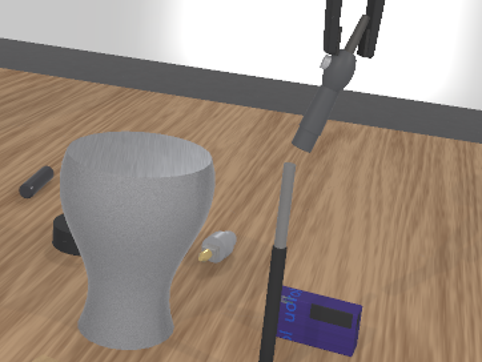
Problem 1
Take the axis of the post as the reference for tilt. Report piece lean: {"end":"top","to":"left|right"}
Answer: {"end":"top","to":"right"}
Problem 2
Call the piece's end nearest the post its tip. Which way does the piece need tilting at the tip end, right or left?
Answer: Right
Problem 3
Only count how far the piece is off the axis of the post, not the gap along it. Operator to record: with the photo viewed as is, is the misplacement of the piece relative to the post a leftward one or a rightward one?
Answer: Rightward
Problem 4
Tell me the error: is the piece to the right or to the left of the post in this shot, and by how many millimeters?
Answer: To the right, 5.2 millimeters
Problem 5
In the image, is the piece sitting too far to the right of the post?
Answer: Yes
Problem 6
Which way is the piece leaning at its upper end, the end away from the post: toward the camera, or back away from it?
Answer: Back away from it
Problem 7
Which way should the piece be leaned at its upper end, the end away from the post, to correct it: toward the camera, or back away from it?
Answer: Toward the camera
